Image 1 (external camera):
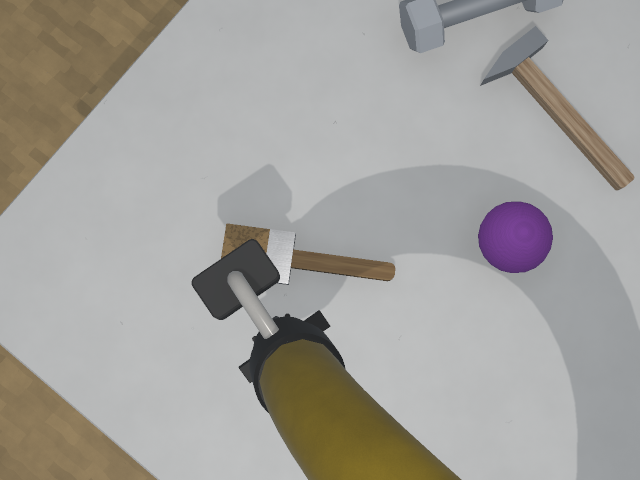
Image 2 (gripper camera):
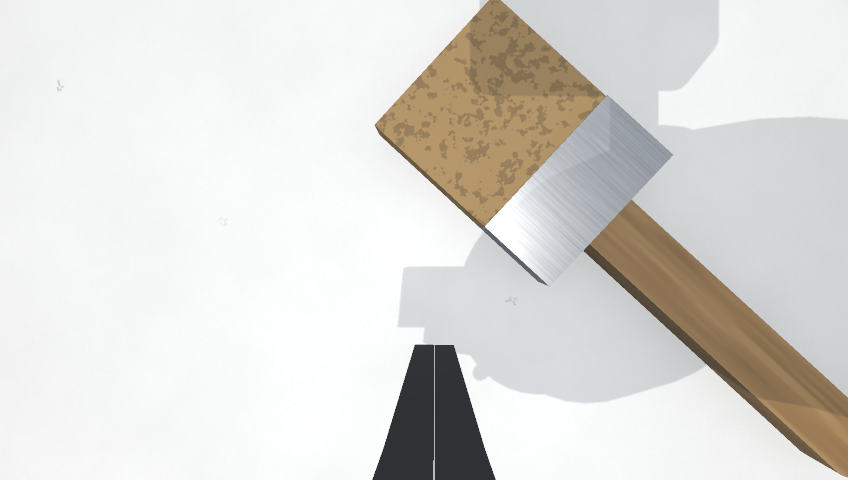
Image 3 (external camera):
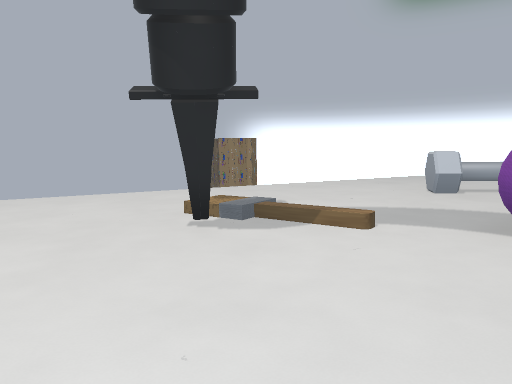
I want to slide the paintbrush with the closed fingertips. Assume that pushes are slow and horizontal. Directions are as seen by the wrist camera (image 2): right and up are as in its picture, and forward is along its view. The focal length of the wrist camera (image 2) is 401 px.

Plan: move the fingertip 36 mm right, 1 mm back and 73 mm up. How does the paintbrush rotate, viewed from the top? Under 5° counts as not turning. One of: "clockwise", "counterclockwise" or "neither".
clockwise

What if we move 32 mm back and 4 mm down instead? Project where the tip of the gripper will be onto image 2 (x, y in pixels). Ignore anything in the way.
(437, 402)

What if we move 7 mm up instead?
(434, 327)
